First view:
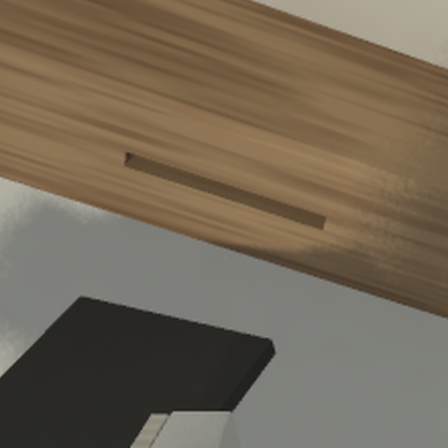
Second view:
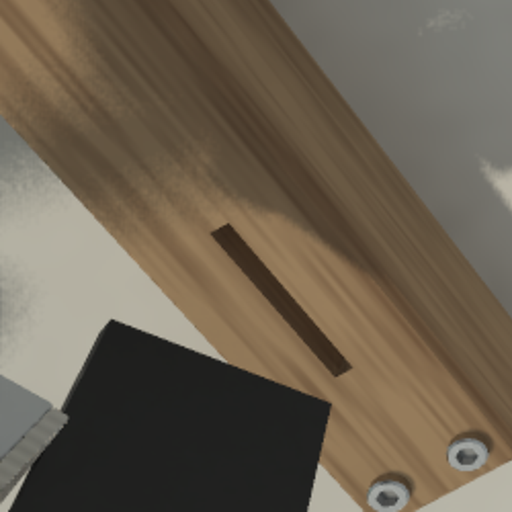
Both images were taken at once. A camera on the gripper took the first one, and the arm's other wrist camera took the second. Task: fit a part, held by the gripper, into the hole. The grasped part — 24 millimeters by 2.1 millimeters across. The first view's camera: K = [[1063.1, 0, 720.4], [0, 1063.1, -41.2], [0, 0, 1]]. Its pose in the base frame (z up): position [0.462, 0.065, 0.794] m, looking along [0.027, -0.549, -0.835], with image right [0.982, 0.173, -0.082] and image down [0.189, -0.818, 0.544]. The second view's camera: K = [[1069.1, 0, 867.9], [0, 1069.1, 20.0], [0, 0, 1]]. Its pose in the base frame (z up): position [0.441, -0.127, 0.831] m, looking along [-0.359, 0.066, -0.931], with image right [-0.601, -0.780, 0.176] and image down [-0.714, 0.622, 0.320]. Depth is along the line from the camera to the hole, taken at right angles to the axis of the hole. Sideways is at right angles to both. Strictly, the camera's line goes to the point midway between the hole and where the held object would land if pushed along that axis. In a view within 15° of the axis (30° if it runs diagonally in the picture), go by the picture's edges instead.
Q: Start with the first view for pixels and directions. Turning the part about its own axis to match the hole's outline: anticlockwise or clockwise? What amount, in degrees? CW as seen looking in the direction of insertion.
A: 22° clockwise

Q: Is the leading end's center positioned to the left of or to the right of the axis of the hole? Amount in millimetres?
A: 3.2 mm right

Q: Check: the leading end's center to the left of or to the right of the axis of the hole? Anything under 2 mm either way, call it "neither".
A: Right

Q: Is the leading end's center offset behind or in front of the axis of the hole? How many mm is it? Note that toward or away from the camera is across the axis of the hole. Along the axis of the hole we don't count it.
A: 0.4 mm behind

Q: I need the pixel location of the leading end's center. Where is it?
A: (177, 322)

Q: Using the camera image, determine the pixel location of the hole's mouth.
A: (226, 191)

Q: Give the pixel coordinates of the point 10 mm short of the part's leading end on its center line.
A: (111, 399)

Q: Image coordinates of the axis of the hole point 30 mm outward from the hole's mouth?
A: (82, 413)

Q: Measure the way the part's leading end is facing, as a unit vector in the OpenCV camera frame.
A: [0.24, -0.49, 0.84]

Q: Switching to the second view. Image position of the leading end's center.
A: (222, 368)

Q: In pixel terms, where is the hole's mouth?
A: (283, 302)

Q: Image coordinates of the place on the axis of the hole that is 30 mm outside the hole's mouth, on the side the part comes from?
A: (181, 477)

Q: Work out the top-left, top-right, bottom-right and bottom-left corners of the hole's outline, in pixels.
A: (209, 233), (228, 222), (353, 368), (335, 377)

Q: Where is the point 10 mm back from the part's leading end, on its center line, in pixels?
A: (196, 441)

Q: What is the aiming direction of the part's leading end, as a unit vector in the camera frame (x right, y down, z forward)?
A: [-0.26, -0.45, 0.86]

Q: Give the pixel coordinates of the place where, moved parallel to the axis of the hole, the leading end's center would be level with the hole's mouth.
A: (276, 280)

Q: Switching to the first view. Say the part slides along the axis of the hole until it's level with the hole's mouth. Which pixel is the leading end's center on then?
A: (249, 205)
